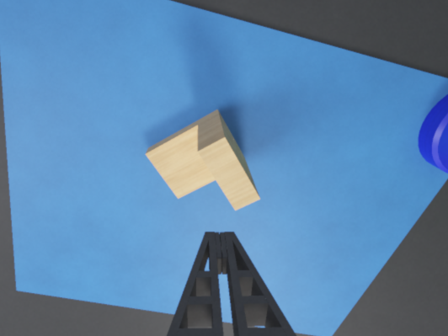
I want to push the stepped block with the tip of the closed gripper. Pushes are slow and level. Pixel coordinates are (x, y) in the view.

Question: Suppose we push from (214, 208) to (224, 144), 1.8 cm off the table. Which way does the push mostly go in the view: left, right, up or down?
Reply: up

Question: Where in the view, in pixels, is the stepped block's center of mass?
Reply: (211, 157)

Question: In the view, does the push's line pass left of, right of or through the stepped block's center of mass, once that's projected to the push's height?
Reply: Right of it

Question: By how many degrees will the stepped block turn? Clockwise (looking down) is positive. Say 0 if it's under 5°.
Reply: -41
